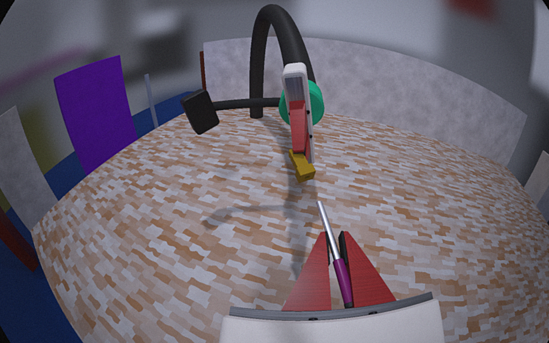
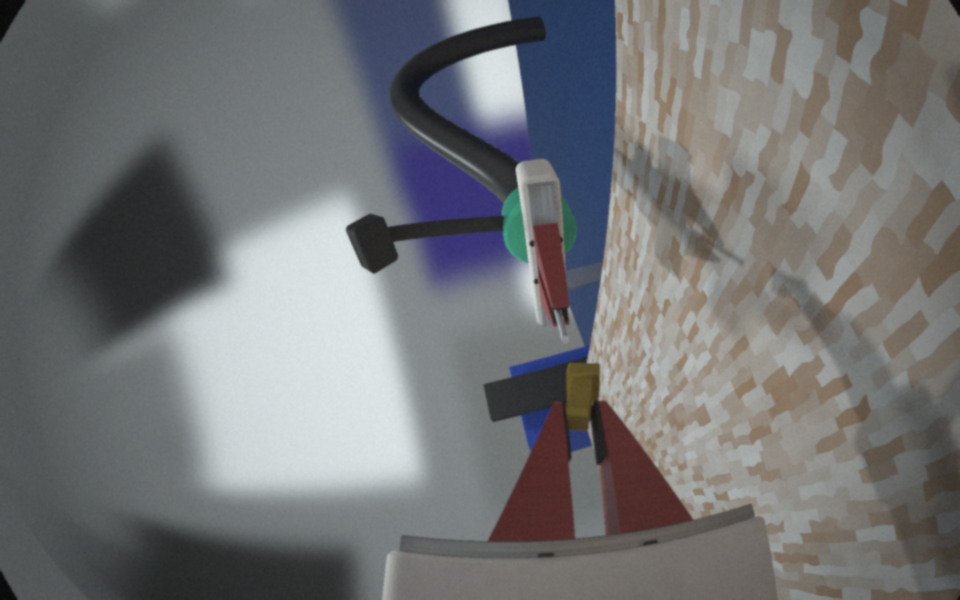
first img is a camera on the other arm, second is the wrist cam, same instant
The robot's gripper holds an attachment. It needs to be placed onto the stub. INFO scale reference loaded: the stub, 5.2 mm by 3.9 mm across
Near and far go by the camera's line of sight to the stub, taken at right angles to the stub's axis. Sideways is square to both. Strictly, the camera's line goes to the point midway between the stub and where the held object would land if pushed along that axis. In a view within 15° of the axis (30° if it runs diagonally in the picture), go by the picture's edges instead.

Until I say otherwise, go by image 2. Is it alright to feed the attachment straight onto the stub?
No. Swing the attachment's tail end 12.6 degrees to the right and 15.4 degrees further from the camera, pivoting on its leading end. Move the attachment 4.2 mm to the left and 0.8 mm further from the camera. Then push it straight on.
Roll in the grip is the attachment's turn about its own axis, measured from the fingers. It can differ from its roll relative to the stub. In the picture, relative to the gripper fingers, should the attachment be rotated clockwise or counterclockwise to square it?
It should be rotated clockwise.
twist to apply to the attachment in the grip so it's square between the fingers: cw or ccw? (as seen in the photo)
cw
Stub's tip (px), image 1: (319, 202)
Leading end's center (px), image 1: (307, 177)
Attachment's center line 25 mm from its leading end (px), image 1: (296, 156)
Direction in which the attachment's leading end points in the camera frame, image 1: [0.35, 0.81, -0.47]
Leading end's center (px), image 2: (584, 377)
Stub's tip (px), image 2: (565, 339)
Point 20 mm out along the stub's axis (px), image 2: (571, 363)
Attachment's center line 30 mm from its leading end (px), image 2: (577, 417)
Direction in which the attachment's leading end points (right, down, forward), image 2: [0.32, -0.33, 0.89]
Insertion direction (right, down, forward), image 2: [0.03, -0.51, 0.86]
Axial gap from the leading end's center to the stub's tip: 32.8 mm
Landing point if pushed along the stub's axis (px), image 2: (572, 336)
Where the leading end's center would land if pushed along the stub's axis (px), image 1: (316, 205)
